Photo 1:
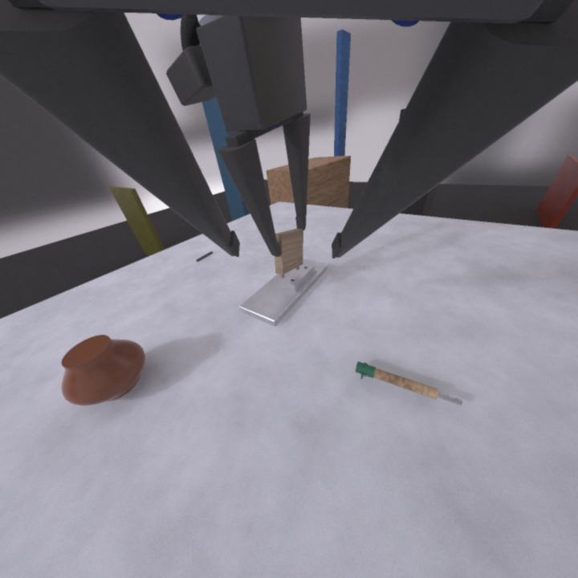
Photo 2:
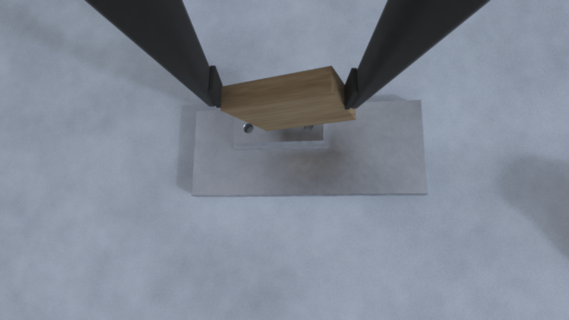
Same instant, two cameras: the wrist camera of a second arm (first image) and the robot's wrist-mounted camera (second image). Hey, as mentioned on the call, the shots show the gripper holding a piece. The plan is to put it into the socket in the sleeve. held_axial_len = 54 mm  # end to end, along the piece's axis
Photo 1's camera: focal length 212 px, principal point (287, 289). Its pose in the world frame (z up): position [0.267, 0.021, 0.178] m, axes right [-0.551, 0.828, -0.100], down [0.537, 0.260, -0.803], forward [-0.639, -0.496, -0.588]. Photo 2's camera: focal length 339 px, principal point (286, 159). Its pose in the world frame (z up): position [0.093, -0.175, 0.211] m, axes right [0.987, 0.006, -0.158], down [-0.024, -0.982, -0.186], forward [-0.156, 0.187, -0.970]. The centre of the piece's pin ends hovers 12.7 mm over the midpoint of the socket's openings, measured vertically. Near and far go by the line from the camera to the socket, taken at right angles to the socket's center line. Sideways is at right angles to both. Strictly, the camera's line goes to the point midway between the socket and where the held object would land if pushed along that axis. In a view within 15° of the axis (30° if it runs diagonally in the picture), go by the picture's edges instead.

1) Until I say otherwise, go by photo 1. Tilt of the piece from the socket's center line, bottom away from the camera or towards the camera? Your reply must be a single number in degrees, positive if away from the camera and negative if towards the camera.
-13
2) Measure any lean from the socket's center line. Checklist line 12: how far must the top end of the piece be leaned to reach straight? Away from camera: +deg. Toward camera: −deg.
-13°
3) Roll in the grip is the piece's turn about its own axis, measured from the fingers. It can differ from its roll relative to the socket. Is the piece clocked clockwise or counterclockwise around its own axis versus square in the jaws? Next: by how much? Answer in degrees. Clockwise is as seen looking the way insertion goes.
counterclockwise, 3 degrees
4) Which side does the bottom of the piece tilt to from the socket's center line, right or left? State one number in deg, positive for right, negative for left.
-4
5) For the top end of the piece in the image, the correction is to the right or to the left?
left
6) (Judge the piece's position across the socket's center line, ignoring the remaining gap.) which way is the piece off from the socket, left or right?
left
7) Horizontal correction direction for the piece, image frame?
right
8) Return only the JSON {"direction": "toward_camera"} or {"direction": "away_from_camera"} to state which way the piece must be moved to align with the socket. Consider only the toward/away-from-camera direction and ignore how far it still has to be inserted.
{"direction": "away_from_camera"}
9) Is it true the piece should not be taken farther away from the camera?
No
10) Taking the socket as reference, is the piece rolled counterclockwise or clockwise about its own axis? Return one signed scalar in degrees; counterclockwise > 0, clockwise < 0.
2
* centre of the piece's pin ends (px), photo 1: (290, 273)
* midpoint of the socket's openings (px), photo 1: (299, 273)
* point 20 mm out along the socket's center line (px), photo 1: (298, 261)
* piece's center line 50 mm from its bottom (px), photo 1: (289, 234)
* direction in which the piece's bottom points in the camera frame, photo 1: [0.03, 0.92, 0.40]
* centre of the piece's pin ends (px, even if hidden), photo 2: (312, 118)
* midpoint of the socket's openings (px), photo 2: (277, 127)
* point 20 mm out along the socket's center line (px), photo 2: (270, 116)
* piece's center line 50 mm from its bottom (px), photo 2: (276, 91)
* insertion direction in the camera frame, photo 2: [0.16, 0.19, 0.97]
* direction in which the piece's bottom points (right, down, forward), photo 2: [0.37, 0.11, 0.92]
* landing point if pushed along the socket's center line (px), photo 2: (314, 125)
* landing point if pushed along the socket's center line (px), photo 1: (291, 281)
